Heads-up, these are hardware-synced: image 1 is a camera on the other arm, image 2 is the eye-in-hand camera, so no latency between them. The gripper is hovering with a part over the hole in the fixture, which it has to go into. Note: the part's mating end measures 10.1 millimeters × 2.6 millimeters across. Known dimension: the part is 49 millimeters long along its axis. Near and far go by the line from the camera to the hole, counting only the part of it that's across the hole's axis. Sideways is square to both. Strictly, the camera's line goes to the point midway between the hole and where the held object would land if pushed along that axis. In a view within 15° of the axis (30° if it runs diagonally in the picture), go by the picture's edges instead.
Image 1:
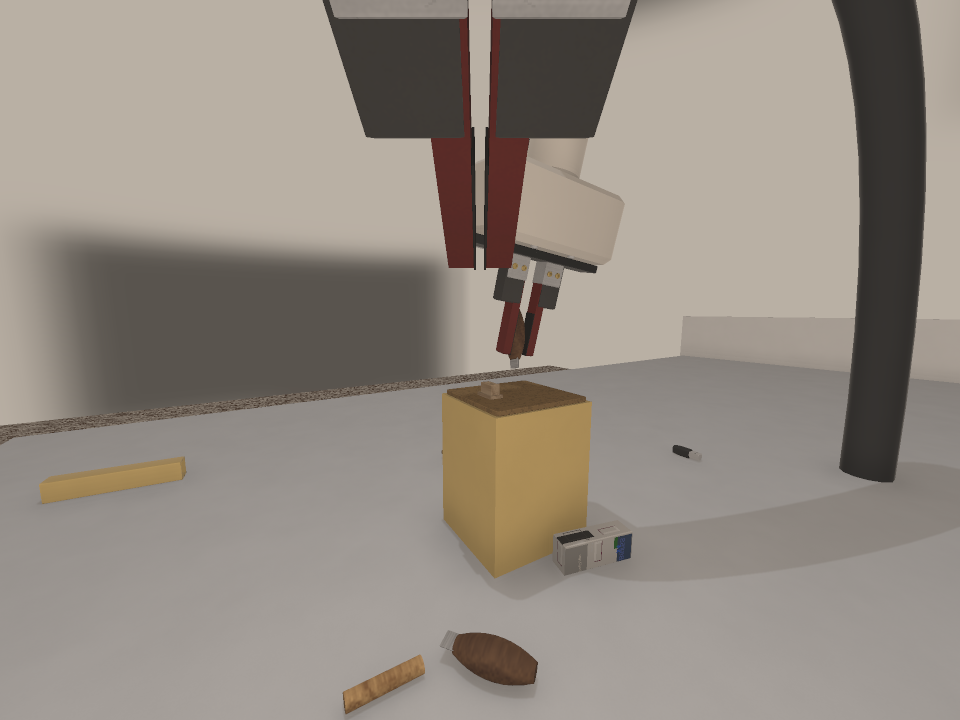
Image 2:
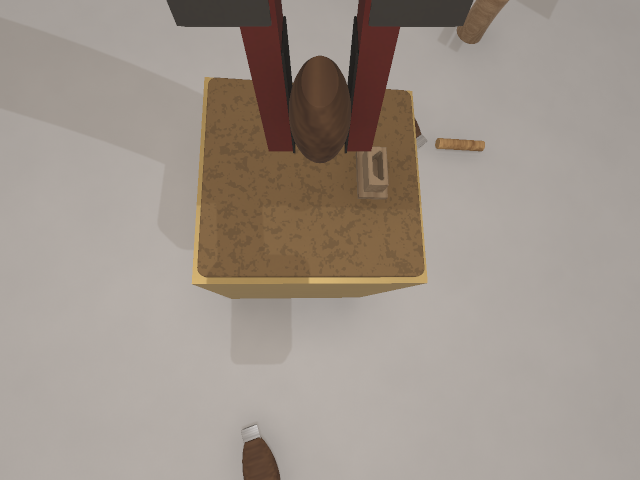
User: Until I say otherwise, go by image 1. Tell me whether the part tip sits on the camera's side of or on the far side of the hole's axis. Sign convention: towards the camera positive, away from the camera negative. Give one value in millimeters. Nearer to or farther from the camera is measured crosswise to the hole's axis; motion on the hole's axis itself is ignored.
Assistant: -11.4

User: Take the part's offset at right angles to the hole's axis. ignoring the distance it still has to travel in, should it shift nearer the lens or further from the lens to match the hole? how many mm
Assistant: nearer the lens, 11.4 mm

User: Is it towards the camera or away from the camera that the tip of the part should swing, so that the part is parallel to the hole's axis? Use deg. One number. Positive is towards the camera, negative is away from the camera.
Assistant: -16

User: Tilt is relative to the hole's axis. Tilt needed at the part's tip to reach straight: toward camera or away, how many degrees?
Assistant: Away, 16°

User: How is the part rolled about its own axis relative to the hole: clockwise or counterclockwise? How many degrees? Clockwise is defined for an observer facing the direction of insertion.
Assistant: 0°
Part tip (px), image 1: [515, 368]
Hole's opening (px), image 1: [490, 383]
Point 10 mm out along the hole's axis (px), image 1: [490, 370]
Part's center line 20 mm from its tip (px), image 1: [514, 343]
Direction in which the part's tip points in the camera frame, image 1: [0.01, 0.99, -0.14]
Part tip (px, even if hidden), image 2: [320, 145]
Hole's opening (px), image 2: [378, 165]
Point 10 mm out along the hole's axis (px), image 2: [386, 152]
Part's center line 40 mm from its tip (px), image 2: [320, 100]
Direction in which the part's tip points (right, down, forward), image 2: [0.00, -0.04, 1.00]
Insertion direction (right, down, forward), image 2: [-0.12, 0.21, 0.97]
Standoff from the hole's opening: 10.1 mm
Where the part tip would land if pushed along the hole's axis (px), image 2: [316, 158]
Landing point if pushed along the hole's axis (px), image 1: [515, 380]
